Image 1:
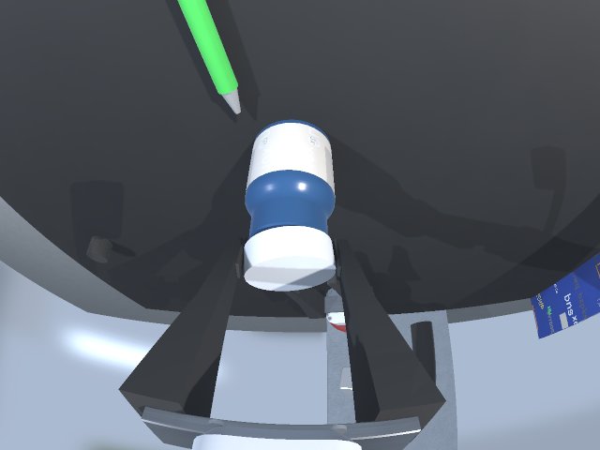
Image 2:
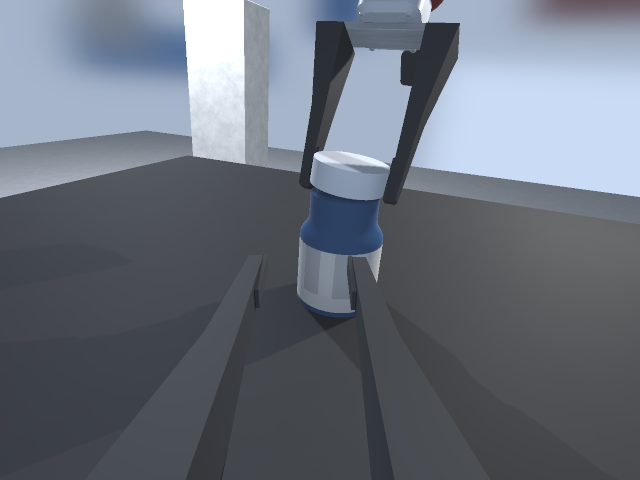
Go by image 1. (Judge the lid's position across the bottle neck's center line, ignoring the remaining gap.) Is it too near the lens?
Yes
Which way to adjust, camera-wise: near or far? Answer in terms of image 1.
Far.
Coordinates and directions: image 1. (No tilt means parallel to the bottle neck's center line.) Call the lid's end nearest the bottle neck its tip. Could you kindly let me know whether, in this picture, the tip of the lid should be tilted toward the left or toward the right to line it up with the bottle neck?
The tip should be tilted toward the right.
